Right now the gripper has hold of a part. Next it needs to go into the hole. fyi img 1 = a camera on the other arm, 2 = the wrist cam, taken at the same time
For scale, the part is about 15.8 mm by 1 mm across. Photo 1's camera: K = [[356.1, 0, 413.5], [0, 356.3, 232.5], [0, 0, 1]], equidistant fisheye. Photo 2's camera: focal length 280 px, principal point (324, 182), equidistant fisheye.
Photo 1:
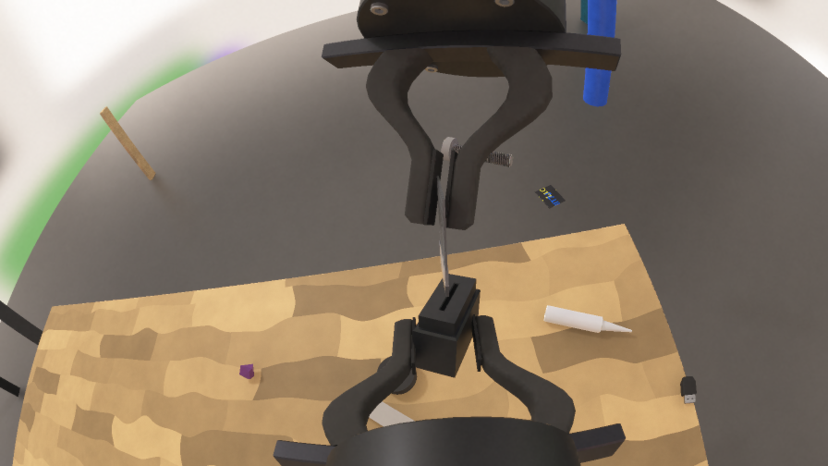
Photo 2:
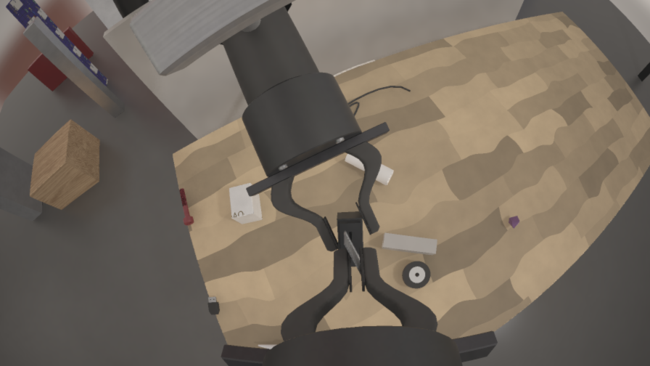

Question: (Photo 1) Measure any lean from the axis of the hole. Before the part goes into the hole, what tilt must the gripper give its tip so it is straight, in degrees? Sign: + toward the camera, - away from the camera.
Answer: +6°

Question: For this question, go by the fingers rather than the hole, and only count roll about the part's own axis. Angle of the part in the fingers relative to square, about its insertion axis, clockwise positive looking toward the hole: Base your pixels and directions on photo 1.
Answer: -25°

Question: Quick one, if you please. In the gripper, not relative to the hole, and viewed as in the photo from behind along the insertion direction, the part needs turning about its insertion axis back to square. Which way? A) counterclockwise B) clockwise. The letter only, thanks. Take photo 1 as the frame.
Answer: B

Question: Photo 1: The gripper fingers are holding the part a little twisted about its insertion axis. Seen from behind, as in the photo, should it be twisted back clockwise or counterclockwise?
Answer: Clockwise

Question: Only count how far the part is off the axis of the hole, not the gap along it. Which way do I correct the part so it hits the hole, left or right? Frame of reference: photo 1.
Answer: right

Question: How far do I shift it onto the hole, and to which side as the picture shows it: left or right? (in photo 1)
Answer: 2 mm to the right

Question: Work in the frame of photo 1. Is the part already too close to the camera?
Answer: Yes

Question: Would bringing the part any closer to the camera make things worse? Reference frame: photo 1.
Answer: Yes

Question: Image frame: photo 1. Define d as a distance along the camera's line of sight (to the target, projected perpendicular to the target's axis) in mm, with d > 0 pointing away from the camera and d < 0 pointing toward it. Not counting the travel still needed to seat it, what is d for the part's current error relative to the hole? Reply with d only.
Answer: -4

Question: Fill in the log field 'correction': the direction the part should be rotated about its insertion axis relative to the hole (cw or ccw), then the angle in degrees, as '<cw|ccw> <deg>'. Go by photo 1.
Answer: cw 25

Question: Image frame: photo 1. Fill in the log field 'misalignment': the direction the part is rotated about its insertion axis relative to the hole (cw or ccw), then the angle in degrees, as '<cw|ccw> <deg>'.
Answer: ccw 25

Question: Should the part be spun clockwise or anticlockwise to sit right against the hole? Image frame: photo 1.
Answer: clockwise

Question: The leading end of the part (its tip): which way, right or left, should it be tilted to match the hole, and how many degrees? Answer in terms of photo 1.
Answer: Left, 2°

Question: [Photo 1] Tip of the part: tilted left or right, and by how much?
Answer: Right by 2°
